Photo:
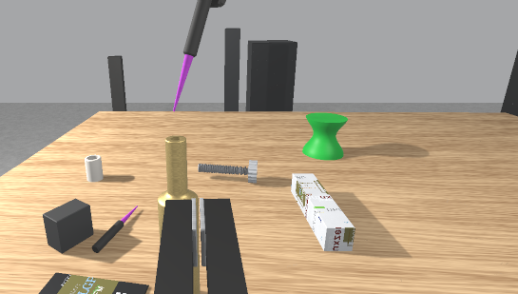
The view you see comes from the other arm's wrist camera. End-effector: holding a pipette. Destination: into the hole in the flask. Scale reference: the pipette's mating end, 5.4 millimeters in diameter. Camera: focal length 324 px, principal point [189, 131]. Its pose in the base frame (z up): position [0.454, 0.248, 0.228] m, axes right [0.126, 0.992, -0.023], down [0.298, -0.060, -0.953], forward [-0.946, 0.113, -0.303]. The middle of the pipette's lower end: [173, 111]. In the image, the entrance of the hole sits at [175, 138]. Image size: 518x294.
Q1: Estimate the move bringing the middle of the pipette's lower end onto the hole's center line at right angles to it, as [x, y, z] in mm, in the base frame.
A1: [4.3, 0.2, 0.0]
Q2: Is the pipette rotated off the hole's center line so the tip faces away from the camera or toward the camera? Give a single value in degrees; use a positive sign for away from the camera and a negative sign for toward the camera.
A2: -12
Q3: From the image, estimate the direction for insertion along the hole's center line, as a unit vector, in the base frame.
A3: [0.00, 0.00, -1.00]
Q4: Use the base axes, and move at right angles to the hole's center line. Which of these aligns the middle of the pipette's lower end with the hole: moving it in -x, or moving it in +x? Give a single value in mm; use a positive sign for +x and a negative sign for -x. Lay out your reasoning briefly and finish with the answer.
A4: Move right ≈ 0.5 mm, along [0.07, 1.00, 0.00]
Move away from the camera ≈ -4.3 mm, along [-1.00, 0.07, 0.00]
x: 0.5 × 0.07 + -4.3 × -1.0 = 4.3 mm
So: +4.3
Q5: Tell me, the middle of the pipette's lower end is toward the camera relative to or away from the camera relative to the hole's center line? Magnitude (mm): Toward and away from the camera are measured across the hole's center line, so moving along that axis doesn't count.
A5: away, 4.3 mm
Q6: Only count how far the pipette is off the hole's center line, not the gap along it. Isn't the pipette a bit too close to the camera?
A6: No
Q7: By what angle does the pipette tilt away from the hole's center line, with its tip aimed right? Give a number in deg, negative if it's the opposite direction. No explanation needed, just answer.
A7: -18
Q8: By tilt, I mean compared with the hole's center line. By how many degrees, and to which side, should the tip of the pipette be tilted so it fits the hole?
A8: 18° to the right
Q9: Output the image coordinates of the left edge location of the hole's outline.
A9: [170, 138]
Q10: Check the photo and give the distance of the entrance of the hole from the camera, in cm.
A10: 19.9 cm
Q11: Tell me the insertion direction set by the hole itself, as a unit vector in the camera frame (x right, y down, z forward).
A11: [0.02, 0.95, 0.30]
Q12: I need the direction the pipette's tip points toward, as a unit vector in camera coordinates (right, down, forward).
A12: [-0.27, 0.96, 0.08]
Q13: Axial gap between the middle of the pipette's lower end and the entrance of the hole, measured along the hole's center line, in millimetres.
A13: 16.1 mm
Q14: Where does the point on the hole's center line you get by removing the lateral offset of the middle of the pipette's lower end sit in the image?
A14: [174, 113]
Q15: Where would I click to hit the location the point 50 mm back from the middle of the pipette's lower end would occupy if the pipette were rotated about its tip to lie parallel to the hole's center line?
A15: [170, 25]
